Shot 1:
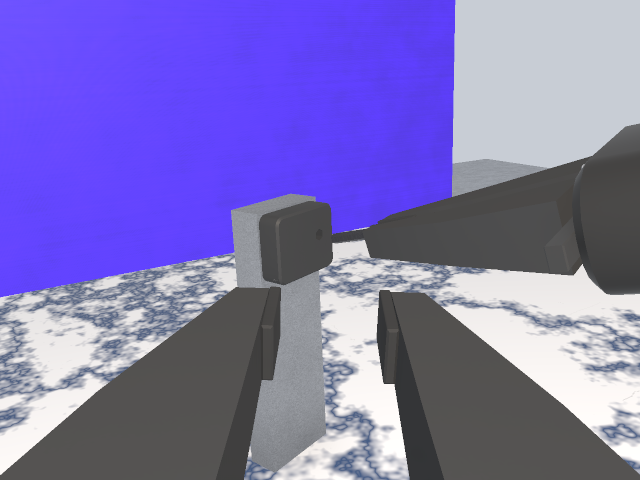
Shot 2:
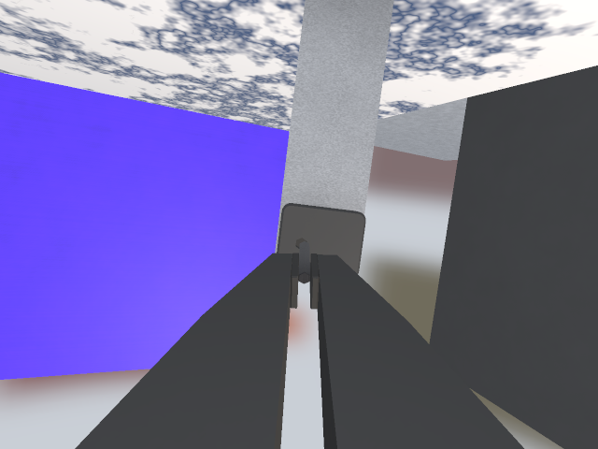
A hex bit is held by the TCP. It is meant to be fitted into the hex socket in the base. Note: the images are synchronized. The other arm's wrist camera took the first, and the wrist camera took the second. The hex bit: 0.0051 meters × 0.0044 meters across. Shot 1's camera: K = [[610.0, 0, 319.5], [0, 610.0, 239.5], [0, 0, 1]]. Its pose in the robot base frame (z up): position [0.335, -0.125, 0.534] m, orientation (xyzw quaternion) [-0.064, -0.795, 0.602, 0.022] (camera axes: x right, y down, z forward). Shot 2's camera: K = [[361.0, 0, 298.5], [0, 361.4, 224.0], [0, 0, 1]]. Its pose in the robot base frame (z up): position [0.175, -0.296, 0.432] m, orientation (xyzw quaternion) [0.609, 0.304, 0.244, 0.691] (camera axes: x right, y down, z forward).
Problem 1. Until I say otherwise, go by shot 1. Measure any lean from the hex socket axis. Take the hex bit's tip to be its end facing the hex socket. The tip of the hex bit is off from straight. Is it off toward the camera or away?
away

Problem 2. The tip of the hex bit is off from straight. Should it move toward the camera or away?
toward

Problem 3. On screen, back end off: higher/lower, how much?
Higher, 13.8°

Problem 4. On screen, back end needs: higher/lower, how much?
Lower, 13.8°

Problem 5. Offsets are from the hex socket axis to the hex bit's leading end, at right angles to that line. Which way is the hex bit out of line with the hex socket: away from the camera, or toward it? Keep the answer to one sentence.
It is out of line toward the camera.

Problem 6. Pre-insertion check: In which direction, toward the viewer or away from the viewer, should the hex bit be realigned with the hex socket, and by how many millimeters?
Away from the viewer, 1 mm
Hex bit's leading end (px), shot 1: (333, 238)
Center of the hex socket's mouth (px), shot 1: (319, 234)
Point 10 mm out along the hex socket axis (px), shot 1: (335, 237)
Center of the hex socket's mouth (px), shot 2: (301, 243)
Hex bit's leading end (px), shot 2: (304, 245)
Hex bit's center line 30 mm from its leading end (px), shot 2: (304, 275)
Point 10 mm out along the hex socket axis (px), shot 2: (301, 246)
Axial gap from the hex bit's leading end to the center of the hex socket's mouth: 10 mm
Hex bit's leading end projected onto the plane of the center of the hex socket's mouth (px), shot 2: (303, 243)
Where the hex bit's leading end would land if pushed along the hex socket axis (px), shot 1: (317, 236)
